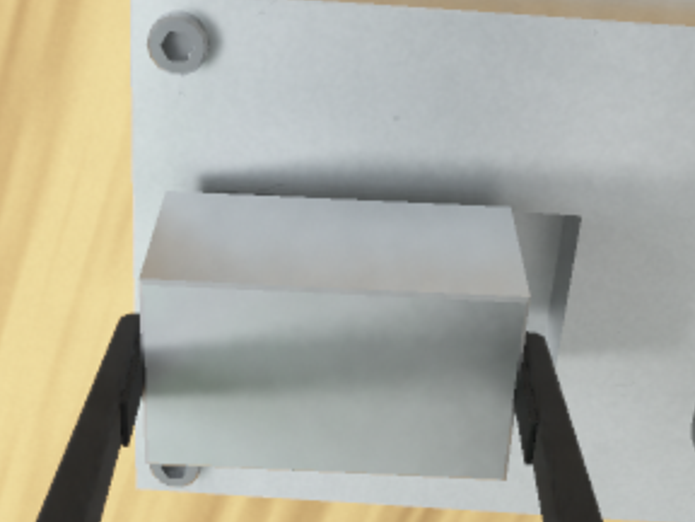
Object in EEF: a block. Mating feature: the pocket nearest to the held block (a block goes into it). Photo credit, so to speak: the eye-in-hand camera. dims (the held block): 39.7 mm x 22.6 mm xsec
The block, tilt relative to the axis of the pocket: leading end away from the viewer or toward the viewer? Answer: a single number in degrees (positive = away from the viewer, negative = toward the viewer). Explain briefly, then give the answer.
Leading end at [334, 285]
20 mm back along its center line: [330, 370]
If it were straight, that would be at [330, 370]
The difference has a component of 0.0 px toward the viewer
At about 8.06 px/mm, that's 0.0 / 8.06 = 0.0 mm
Its rear end leans asin(0.0 / 20) = 0° that way
Answer: 0
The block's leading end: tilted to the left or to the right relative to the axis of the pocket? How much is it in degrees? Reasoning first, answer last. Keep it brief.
Leading end at [334, 285]
20 mm back along its center line: [330, 370]
If it were straight, that would be at [330, 370]
The difference has a component of 0.0 px to the right
At about 9.34 px/mm, that's 0.0 / 9.34 = 0.0 mm
Its rear end leans asin(0.0 / 20) = 0° that way
Answer: 0°
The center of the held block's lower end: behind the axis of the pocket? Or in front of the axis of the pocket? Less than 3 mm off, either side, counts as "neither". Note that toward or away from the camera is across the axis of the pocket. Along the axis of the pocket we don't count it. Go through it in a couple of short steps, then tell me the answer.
Leading end at [334, 285], pocket at [389, 302]
Gap along the axis ≈ 3.9 mm
Pushed straight in, it lands at [334, 271]
Its miss has a component of 31.3 px toward the viewer
Scale that way ≈ 7.31 px/mm
Offset = 31.3 / 7.31 = 4.3 mm
Answer: in front
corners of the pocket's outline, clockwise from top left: [216, 191], [581, 215], [549, 404], [212, 382]
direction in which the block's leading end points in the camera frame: [0.02, -0.52, 0.85]
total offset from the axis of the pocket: 8.0 mm
